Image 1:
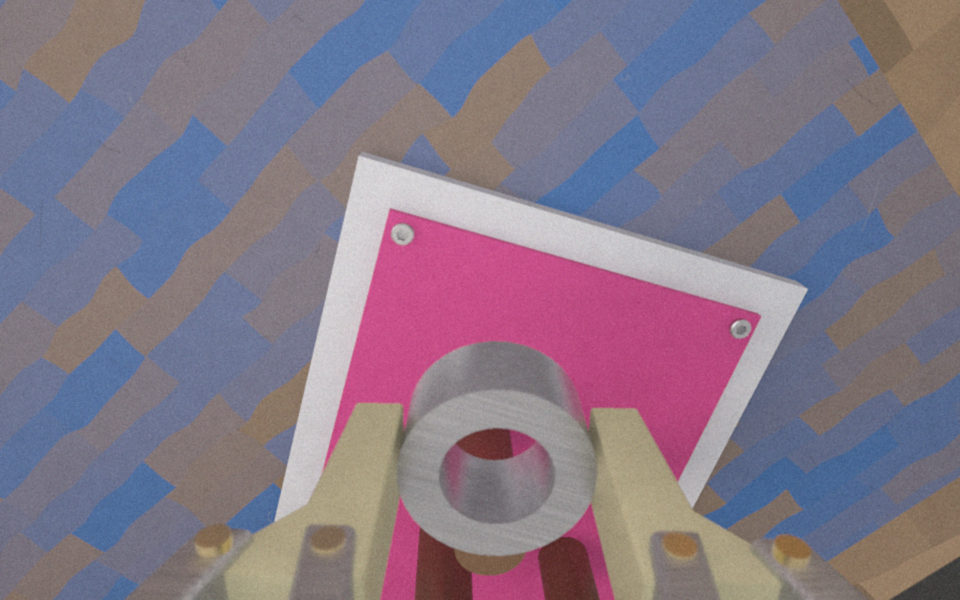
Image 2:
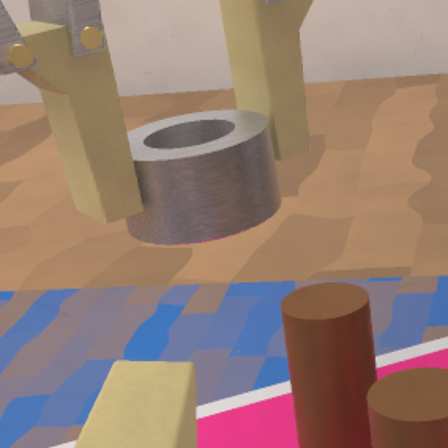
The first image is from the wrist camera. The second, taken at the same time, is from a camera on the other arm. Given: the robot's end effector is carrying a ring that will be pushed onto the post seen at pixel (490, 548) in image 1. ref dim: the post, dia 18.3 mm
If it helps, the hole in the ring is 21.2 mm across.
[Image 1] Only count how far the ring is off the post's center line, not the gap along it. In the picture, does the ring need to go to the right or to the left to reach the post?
It needs to go to the left.
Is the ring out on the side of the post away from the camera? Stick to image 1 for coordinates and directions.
No
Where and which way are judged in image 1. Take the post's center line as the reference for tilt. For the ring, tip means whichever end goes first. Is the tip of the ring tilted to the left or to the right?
The tip is tilted to the right.
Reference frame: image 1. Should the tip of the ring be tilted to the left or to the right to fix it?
The tip should be tilted to the left.
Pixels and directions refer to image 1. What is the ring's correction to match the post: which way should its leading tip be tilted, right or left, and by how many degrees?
Left, 3 degrees
